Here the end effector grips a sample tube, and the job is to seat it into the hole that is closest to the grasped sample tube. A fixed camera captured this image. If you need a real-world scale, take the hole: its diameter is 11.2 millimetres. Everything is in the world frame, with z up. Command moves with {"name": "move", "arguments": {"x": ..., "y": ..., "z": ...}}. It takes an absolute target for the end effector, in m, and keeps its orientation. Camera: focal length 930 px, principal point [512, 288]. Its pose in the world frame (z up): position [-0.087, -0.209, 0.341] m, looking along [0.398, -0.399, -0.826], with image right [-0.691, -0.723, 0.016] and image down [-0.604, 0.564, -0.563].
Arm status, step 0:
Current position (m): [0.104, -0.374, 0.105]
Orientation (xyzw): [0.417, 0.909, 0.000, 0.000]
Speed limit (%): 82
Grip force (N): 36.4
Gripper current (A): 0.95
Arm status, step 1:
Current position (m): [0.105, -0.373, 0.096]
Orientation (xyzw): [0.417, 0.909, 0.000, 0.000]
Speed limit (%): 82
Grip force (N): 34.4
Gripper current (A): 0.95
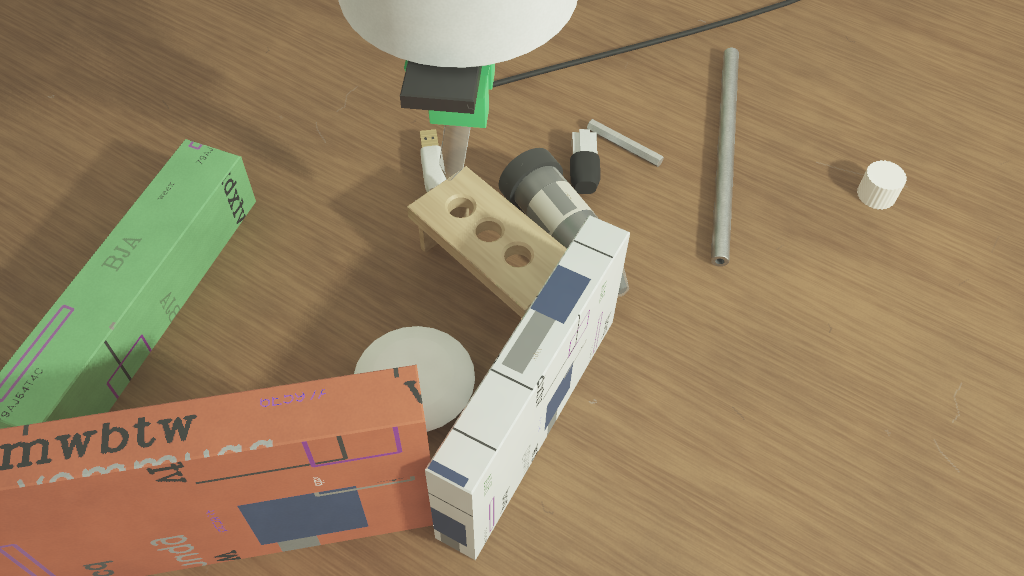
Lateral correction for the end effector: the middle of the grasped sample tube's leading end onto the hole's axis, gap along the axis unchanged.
{"name": "move", "arguments": {"x": 0.104, "y": -0.377, "z": 0.096}}
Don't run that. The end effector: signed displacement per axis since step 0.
[0.001, 0.001, -0.009]
